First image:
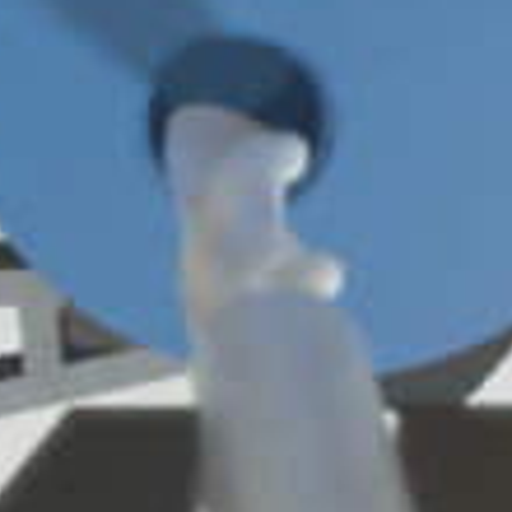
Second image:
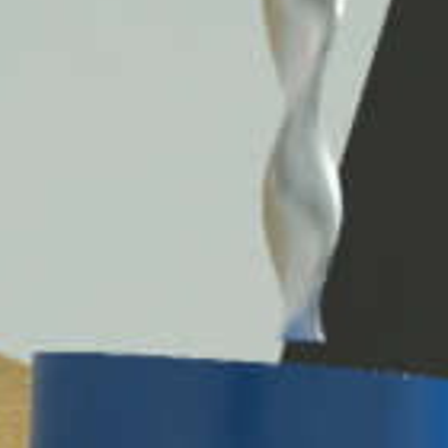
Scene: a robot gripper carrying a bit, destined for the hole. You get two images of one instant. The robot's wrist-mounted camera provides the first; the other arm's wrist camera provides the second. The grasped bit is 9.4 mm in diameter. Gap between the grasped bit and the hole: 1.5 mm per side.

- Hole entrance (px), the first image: (236, 127)
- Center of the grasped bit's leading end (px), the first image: (233, 144)
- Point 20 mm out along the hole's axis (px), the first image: (260, 239)
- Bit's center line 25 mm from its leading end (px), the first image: (258, 267)
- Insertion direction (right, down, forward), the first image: [-0.12, -0.41, 0.90]
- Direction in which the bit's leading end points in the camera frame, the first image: [-0.10, -0.35, 0.93]
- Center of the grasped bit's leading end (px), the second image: (300, 340)
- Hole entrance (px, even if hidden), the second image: (299, 371)
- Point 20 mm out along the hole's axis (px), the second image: (312, 201)
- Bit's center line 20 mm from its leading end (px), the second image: (301, 166)
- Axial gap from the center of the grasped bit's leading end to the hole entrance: 0.38 cm
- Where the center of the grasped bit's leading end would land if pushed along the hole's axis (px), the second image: (298, 371)
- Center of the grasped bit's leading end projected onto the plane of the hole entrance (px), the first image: (229, 125)

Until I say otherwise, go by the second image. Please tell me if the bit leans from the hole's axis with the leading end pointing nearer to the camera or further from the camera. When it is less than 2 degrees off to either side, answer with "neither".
neither

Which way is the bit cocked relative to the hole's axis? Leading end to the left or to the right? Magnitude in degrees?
4.1 degrees right

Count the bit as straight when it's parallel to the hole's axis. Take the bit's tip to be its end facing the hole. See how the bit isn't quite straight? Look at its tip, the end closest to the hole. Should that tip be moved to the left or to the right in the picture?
Left

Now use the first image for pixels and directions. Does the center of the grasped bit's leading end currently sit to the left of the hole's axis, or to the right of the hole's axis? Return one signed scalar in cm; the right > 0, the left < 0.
-0.04

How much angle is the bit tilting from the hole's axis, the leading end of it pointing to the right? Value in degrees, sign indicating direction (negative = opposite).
0.2
